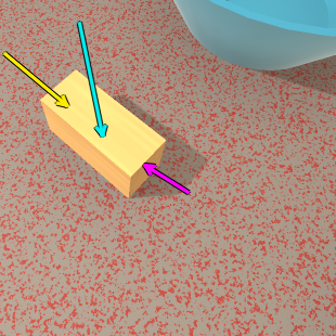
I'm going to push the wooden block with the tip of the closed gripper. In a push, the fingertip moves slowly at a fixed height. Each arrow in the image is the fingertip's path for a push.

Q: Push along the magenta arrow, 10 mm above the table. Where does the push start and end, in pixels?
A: From [188, 192] to [145, 165]

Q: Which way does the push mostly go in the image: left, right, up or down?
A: left

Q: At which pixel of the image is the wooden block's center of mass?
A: [102, 134]

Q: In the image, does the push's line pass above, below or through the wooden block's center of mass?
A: Through it

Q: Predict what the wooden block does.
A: It slides along with almost no turn.
